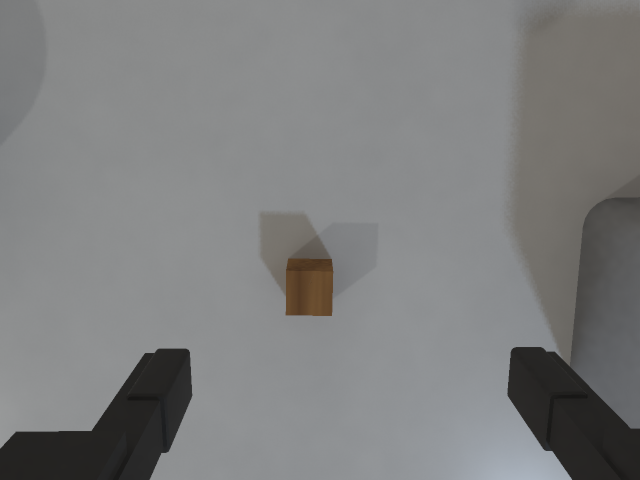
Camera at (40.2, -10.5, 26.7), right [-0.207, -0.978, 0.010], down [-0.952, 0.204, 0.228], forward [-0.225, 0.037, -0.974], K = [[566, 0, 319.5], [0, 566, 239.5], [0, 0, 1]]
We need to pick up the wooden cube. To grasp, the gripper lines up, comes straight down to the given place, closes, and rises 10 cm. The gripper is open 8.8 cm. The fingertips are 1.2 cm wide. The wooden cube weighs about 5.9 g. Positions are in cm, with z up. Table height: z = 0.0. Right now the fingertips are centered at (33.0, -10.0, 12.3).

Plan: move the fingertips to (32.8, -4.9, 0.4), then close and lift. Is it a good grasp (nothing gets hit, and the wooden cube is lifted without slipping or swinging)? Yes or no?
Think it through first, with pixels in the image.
Open fingertips: (143, 285) and (325, 284)
Their height above the table: 0.4 cm
Way in: a finger hits the wooden cube at (328, 281).
Answer: No
